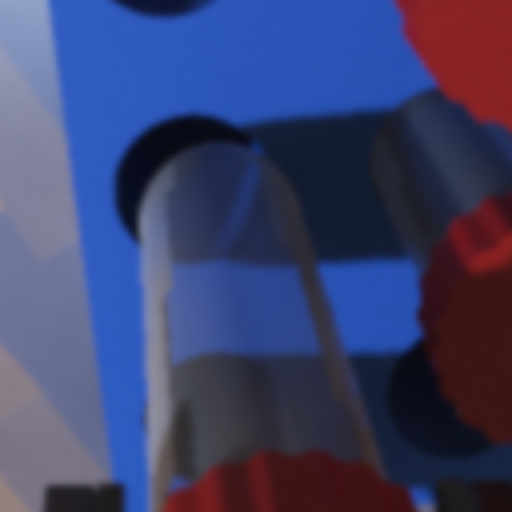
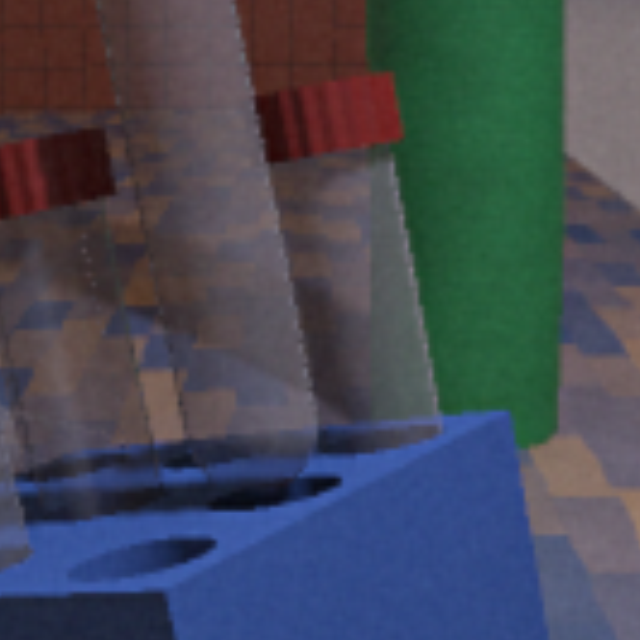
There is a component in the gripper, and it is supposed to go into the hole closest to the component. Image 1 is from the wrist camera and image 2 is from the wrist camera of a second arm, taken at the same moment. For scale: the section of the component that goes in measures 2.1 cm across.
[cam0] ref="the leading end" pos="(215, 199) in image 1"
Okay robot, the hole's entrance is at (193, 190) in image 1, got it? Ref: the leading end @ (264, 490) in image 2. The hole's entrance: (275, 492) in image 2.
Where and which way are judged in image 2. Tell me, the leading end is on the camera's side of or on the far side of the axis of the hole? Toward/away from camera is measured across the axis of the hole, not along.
Far side
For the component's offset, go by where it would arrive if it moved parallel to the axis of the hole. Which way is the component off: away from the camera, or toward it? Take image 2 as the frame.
away
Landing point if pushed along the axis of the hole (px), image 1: (215, 198)
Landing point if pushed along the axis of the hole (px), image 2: (264, 491)
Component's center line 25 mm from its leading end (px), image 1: (227, 262)
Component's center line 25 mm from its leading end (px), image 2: (233, 339)
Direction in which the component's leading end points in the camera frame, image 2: [0.19, 0.95, 0.24]
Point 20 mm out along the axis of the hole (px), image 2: (250, 370)
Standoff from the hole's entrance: 0 mm
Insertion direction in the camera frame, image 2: [0.18, 0.95, 0.24]
